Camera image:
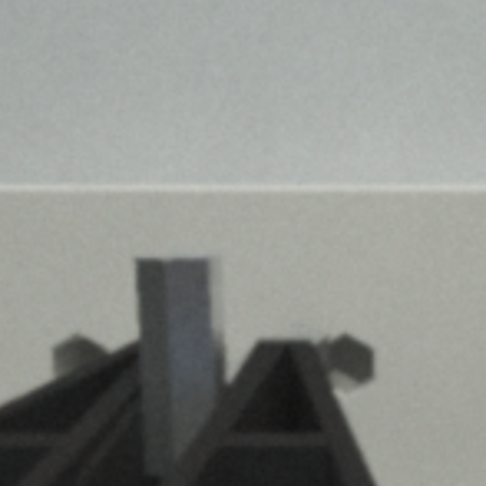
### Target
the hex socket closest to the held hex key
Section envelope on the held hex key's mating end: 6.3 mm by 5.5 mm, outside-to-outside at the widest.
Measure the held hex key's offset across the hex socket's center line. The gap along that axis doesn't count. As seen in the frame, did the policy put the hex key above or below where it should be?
Above

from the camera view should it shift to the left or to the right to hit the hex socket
to the right

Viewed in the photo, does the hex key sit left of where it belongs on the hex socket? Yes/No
Yes
